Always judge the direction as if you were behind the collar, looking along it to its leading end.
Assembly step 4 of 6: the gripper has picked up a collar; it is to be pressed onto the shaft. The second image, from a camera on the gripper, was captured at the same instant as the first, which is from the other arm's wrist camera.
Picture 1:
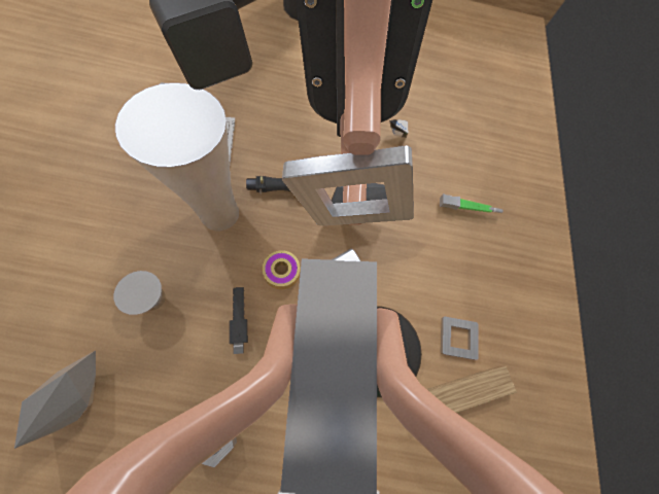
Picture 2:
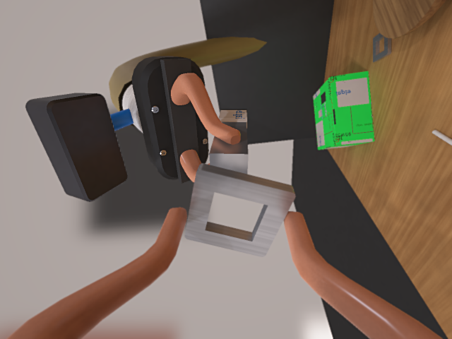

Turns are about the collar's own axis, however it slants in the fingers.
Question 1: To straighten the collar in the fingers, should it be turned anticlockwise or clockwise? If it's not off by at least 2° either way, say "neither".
Anticlockwise

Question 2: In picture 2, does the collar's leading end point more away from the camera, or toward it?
Away
